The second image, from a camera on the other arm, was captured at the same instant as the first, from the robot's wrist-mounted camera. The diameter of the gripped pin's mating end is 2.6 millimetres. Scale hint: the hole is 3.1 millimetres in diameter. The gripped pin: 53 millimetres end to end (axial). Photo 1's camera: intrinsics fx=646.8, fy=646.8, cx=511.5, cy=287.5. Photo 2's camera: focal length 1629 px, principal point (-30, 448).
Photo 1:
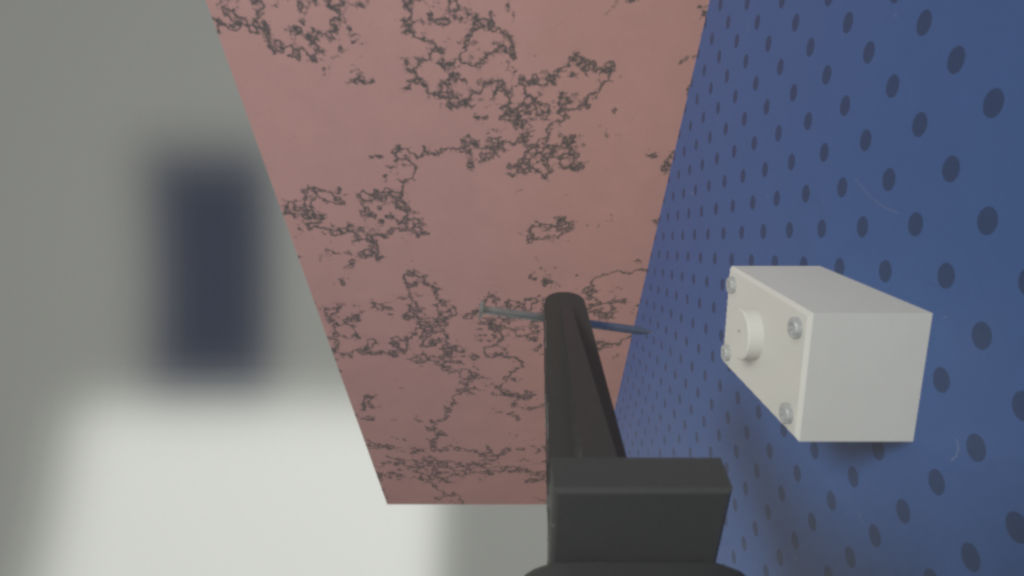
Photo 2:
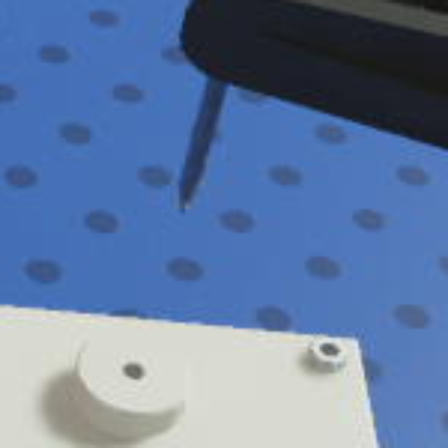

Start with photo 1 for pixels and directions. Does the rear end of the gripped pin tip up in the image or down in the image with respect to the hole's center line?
up
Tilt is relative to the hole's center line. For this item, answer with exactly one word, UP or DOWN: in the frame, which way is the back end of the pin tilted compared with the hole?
UP
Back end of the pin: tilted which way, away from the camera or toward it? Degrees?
Toward the camera, 5°
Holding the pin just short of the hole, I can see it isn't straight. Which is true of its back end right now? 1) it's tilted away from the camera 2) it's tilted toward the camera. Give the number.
2
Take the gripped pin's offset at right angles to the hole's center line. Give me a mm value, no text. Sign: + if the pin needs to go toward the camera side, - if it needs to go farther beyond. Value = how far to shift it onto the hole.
-1
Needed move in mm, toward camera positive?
-1 mm
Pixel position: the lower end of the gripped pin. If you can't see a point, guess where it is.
(652, 332)
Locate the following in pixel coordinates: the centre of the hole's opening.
(739, 334)
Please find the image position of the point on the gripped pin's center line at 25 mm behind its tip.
(572, 321)
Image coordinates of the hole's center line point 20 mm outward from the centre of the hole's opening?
(673, 334)
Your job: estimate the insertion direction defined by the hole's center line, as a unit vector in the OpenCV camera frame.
[1.00, 0.00, 0.00]
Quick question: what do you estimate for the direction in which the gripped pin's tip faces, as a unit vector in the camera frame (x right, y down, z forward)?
[0.99, 0.13, 0.08]
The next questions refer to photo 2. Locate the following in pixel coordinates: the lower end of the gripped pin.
(181, 212)
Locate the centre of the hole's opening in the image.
(133, 371)
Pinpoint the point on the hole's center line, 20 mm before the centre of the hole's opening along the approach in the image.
(162, 259)
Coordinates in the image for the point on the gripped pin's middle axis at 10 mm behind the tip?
(201, 140)
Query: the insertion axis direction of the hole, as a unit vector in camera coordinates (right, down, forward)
[-0.11, 0.66, 0.74]
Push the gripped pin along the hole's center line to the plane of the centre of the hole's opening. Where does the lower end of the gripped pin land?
(141, 366)
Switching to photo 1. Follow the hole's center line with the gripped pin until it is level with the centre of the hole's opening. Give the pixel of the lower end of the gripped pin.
(740, 332)
